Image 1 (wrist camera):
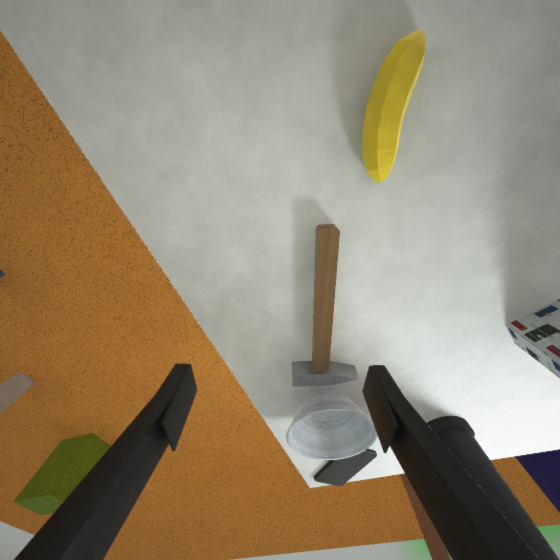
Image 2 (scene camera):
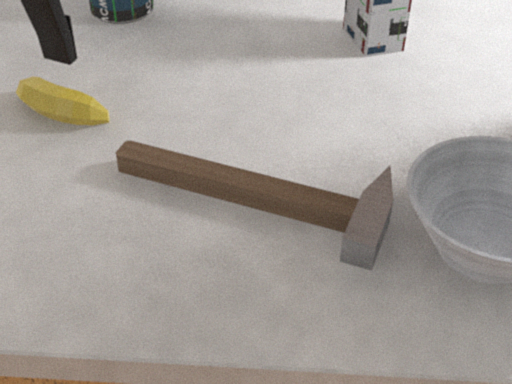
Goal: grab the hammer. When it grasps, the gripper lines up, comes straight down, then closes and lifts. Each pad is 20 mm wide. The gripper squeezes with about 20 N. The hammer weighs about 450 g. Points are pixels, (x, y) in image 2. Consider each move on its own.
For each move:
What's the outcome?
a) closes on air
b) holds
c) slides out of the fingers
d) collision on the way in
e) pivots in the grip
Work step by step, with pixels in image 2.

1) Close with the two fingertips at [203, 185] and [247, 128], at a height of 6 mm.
Way in: a finger hits the hammer at [212, 177].
Answer: d

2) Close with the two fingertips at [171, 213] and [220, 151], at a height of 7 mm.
Way in: clear.
The fingers overlap it by 12 mm from their tips.
Width at the pads: 24 mm
Once gripped, the pads press on it head-on.
Weight: about 450 g
Center of mass: [352, 216], 136 mm horizontally from the middle of where it's gripped
That's more twist than the pads can resist.
Answer: e
